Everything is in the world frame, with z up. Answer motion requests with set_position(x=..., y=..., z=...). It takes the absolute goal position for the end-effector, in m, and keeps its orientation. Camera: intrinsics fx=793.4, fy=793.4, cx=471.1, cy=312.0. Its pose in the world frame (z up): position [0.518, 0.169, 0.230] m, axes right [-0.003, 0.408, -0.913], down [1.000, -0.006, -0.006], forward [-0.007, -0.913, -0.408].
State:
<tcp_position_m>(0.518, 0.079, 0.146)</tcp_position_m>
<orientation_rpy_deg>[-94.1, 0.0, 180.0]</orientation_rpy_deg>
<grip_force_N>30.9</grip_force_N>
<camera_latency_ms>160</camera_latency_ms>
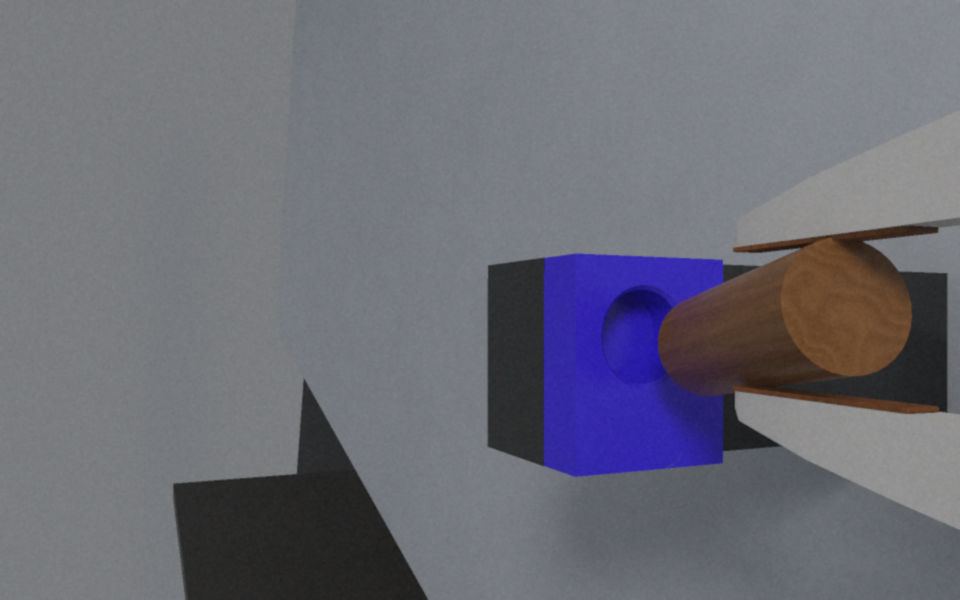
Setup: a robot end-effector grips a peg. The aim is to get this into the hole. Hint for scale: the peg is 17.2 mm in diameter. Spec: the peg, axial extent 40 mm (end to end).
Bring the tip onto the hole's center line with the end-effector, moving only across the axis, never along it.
set_position(x=0.517, y=0.079, z=0.148)
